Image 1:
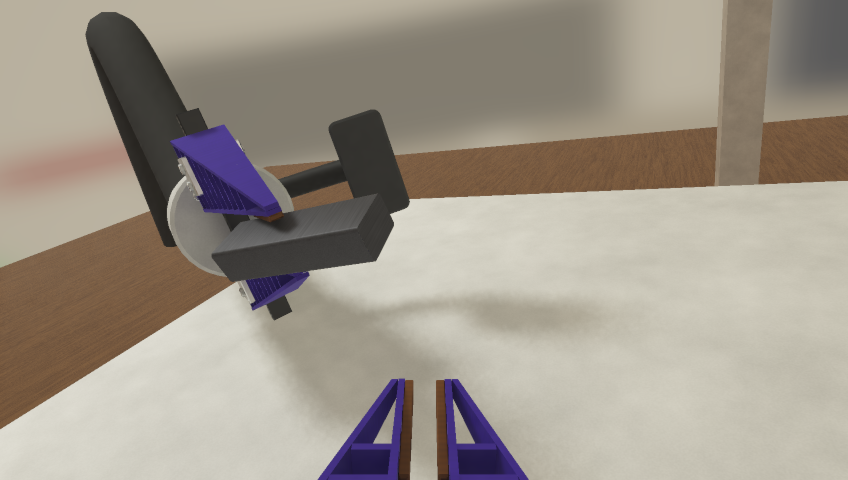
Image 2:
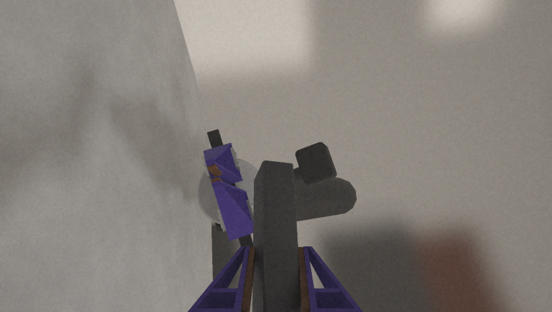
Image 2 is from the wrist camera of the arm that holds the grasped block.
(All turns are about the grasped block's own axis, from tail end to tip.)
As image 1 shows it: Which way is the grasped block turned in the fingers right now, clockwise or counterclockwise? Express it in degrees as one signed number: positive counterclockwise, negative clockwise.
+15

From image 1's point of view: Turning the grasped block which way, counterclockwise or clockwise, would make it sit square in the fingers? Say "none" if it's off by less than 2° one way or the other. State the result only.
clockwise
